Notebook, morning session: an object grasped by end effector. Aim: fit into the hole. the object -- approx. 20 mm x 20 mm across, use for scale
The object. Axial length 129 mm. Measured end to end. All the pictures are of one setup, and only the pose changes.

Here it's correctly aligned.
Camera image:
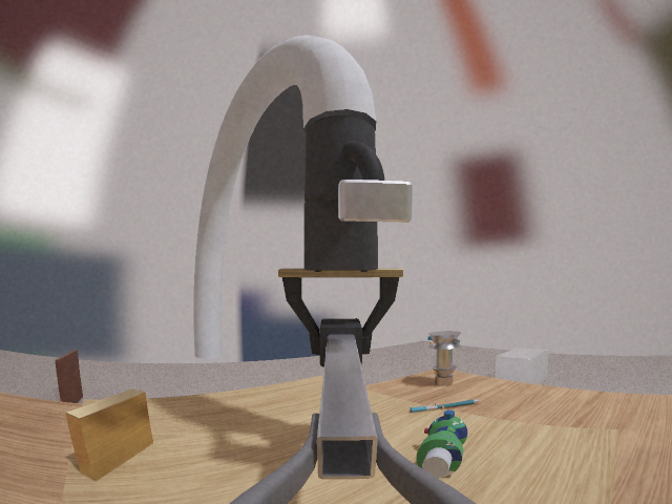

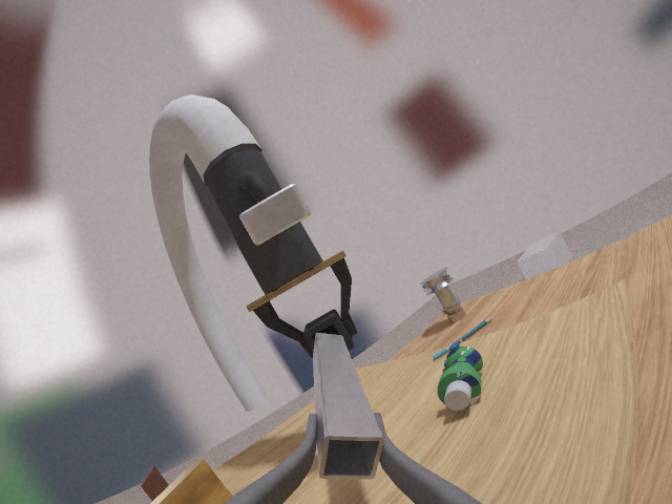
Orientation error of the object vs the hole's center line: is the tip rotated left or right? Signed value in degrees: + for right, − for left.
-3.8
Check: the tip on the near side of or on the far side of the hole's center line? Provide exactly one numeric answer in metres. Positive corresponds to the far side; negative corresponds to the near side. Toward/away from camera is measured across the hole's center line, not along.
-0.002
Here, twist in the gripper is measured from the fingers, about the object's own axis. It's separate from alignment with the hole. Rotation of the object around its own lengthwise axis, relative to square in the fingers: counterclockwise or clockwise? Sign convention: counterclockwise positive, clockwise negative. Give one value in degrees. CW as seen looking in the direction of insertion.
-7.5
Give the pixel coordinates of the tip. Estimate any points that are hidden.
[327, 346]
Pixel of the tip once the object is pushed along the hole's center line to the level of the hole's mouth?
[327, 338]
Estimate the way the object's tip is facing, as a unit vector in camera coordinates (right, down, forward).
[-0.09, -0.01, 1.00]

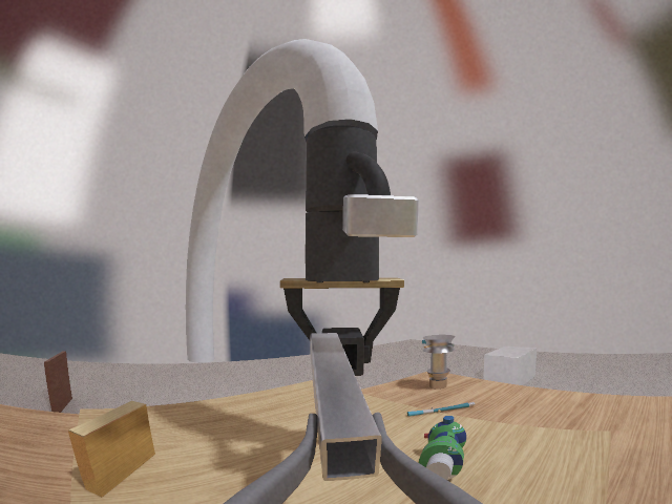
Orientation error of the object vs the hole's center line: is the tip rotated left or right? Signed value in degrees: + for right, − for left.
-3.8
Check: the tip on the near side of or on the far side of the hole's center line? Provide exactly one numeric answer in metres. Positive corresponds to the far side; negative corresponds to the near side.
-0.011
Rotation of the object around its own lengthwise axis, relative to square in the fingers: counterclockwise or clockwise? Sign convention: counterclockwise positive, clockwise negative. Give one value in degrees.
0.0
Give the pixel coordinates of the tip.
[324, 346]
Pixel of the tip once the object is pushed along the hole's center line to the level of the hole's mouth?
[324, 345]
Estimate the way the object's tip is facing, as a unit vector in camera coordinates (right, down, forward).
[-0.11, -0.01, 0.99]

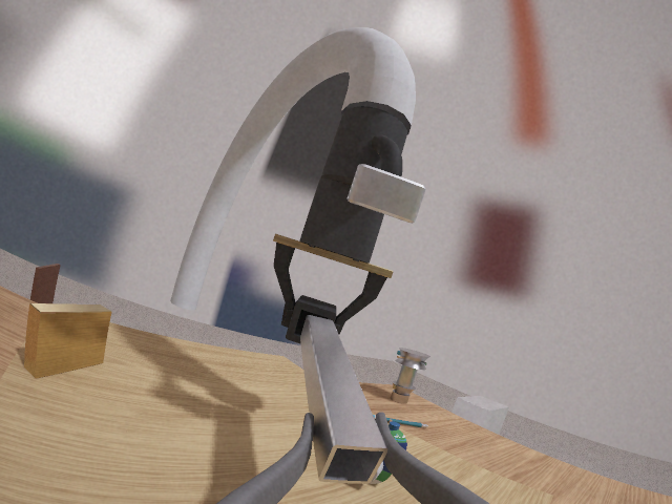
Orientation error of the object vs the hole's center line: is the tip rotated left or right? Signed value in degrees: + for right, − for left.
-10.7
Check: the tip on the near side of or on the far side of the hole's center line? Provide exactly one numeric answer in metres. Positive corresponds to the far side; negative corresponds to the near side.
0.000
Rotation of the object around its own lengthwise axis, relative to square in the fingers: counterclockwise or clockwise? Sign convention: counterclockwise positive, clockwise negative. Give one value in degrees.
-16.9
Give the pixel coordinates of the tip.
[316, 330]
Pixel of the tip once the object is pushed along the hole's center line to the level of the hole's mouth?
[317, 328]
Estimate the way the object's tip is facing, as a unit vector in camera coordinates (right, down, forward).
[-0.15, -0.14, 0.98]

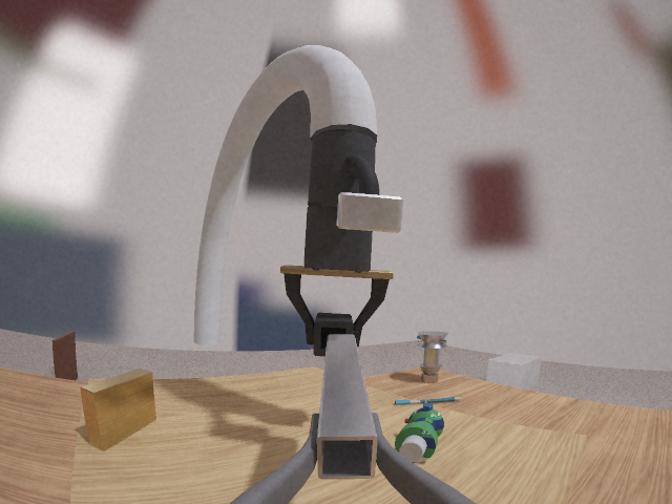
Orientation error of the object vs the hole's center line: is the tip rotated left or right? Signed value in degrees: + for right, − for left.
-0.1
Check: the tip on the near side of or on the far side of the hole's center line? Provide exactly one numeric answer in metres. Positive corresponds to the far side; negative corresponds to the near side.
-0.002
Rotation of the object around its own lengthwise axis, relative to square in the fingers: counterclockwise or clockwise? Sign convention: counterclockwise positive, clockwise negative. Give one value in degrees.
0.0
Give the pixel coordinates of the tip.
[341, 347]
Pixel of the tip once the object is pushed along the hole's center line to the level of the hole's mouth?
[340, 337]
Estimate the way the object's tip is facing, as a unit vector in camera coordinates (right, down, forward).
[0.00, 0.00, 1.00]

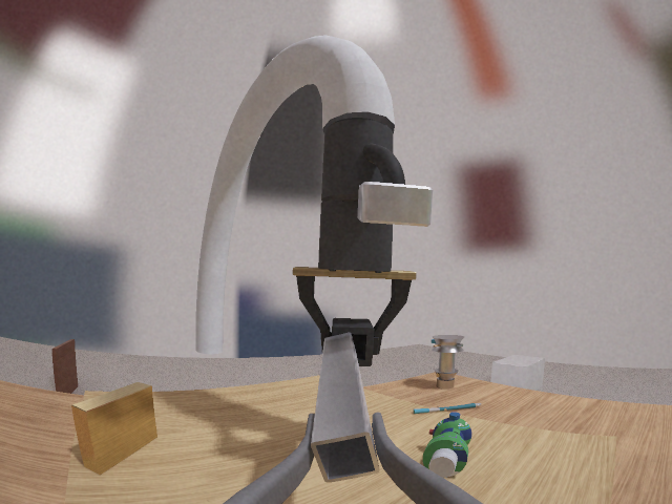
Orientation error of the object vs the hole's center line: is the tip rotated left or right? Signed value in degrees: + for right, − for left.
0.0
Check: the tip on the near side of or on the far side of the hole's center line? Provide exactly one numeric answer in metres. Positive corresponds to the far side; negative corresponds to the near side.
-0.001
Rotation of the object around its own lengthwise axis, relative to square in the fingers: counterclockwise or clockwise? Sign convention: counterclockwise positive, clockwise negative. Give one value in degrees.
14.2
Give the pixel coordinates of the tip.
[340, 347]
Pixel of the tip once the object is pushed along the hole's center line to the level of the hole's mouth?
[340, 346]
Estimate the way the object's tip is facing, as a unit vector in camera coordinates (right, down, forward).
[0.00, 0.00, 1.00]

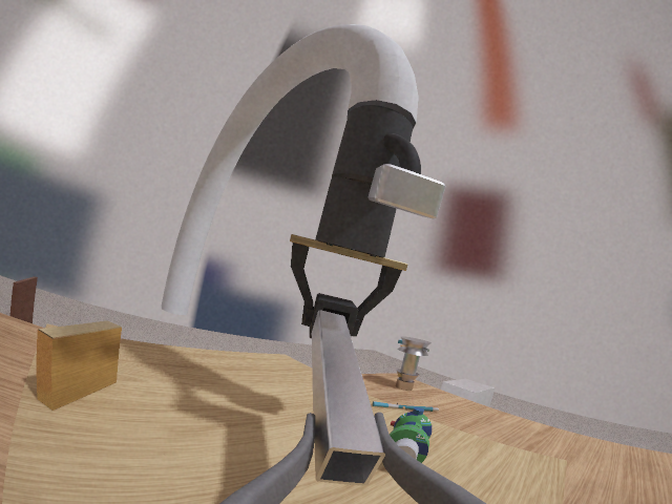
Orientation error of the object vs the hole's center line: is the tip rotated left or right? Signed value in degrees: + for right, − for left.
2.3
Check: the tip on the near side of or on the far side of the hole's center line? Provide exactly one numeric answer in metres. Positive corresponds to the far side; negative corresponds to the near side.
-0.002
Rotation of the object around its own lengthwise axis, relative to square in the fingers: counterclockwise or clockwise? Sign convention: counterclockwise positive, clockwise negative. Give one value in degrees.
-16.7
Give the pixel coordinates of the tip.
[328, 325]
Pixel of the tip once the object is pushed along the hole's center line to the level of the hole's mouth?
[327, 322]
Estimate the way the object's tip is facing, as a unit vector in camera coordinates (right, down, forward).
[-0.08, -0.17, 0.98]
